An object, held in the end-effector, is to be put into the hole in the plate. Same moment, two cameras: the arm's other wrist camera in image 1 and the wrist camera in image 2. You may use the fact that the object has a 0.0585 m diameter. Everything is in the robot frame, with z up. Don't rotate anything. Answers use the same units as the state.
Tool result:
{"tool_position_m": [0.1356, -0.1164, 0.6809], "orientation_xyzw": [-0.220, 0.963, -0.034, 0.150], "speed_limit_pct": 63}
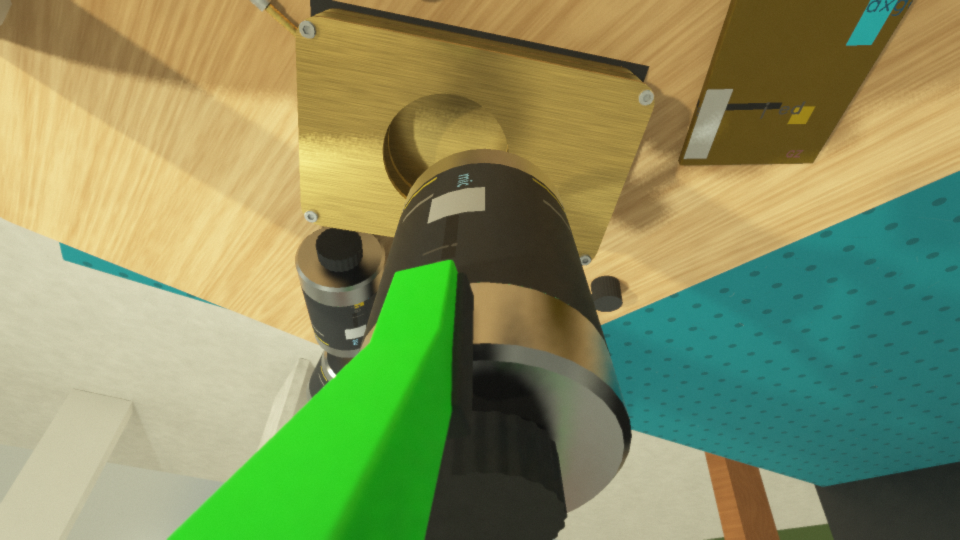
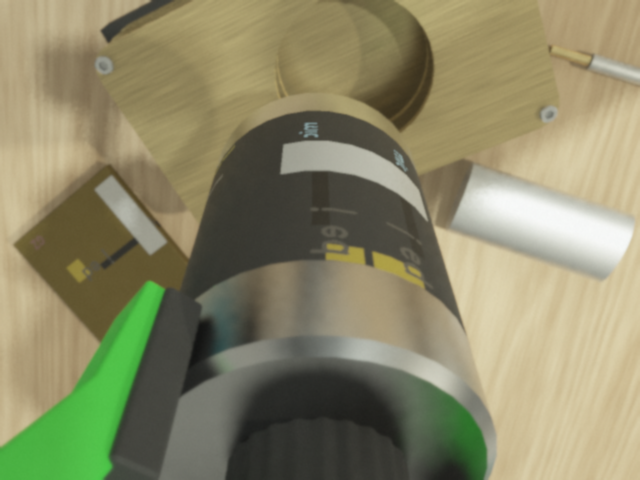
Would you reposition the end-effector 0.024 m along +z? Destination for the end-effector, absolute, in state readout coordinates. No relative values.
[0.1356, -0.1164, 0.7049]
